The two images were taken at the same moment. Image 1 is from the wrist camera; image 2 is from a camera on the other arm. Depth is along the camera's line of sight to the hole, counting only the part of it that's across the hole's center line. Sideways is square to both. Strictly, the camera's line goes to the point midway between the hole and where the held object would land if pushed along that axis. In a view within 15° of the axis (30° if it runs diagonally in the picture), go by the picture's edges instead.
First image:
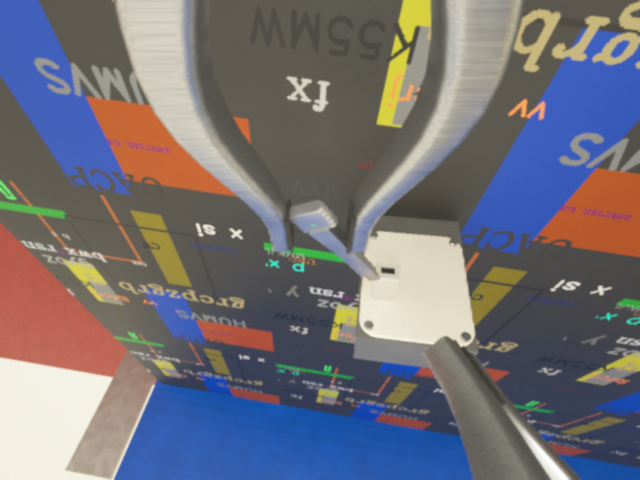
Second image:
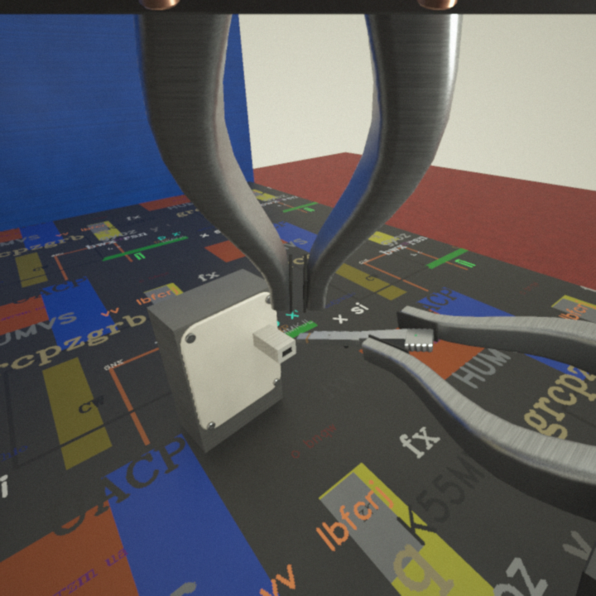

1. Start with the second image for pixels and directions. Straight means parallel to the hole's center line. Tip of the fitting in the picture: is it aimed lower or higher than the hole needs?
lower

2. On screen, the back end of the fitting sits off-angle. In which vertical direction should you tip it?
Down

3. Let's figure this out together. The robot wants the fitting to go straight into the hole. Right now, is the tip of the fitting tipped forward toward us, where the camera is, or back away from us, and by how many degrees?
Forward toward us, 8 degrees.
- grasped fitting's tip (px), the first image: [374, 278]
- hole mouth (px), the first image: [387, 270]
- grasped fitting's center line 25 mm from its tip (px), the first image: [355, 259]
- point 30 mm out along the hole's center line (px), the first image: [395, 234]
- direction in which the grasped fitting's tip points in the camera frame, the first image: [0.49, 0.44, 0.75]
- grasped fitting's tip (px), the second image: [298, 337]
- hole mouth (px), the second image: [287, 351]
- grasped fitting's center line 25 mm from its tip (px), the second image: [341, 338]
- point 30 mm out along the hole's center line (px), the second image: [325, 377]
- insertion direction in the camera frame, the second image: [-0.69, -0.35, 0.63]
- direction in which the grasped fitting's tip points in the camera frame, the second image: [-0.91, 0.03, 0.41]
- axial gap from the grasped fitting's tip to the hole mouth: 3 mm
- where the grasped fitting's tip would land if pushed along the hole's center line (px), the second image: [295, 335]
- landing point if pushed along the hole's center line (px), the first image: [374, 280]
